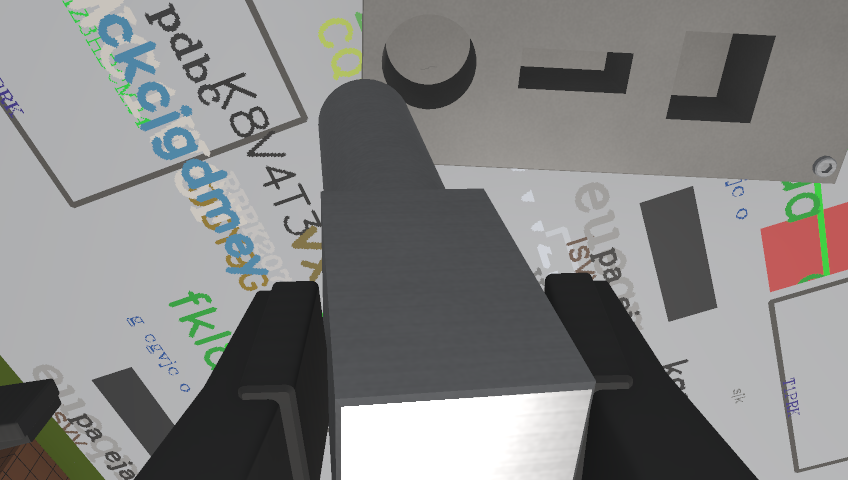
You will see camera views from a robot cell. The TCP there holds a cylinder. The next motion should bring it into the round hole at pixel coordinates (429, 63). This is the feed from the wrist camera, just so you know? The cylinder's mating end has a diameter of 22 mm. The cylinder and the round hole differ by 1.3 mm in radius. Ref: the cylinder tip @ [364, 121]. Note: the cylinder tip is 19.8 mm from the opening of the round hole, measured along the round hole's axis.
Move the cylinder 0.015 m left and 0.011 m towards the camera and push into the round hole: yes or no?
No. That move goes the wrong way. Swing the cylinder's back end 9° left, pivoting on its tip. Shift the cylinder 0.015 m right and 0.011 m towards the camera. Then slide it straight in.
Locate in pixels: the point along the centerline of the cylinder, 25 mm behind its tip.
[374, 160]
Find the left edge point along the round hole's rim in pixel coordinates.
[381, 58]
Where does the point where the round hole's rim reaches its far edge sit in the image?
[423, 109]
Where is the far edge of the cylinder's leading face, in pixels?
[361, 156]
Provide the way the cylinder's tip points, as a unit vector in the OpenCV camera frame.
[-0.16, -0.47, 0.87]
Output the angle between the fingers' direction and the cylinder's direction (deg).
9
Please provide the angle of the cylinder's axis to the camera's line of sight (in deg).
19
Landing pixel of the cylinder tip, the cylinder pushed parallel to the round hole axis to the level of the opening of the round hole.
[369, 97]
